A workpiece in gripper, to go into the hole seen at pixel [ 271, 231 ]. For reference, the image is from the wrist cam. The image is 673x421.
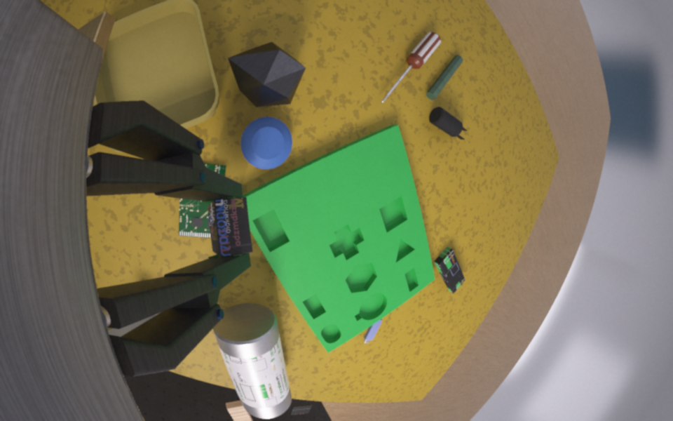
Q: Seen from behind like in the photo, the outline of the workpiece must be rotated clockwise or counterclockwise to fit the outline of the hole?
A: counterclockwise
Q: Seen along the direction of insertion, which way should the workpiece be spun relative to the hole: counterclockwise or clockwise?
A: It should be spun counterclockwise.
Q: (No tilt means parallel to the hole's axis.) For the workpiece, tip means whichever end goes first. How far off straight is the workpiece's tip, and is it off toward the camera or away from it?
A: 16°, away from the camera
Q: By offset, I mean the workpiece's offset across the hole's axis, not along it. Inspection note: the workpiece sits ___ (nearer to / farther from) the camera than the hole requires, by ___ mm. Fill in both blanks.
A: Nearer to, 26 mm
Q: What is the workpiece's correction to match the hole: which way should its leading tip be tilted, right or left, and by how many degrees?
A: Right, 13 degrees
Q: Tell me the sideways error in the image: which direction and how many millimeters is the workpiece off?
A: Left, 39 mm
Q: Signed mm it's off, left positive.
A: 39 mm
